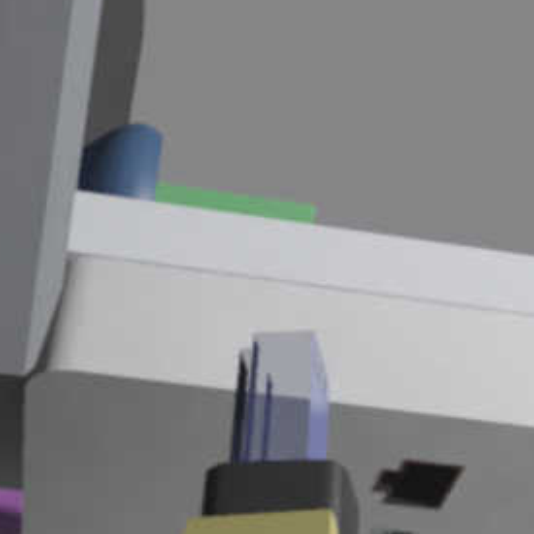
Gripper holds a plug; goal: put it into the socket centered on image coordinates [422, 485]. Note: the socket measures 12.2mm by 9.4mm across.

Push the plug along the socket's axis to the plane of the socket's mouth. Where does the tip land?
(294, 326)

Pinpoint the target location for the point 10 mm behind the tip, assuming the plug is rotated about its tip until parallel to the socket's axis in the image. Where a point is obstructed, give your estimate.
(287, 437)

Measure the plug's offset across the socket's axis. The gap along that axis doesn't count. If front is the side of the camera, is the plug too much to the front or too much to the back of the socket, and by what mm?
Too much to the front, 38.4 mm.

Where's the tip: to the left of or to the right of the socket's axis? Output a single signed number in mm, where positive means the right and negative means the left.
-16.1

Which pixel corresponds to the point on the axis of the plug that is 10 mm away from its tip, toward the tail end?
(287, 440)

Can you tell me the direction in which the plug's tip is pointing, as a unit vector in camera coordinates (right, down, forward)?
[0.02, -0.78, 0.62]

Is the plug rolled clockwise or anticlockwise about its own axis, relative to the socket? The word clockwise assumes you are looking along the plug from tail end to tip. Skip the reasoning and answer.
Anticlockwise

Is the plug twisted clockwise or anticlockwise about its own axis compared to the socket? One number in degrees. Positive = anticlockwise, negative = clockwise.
19

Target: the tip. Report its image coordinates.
(292, 356)
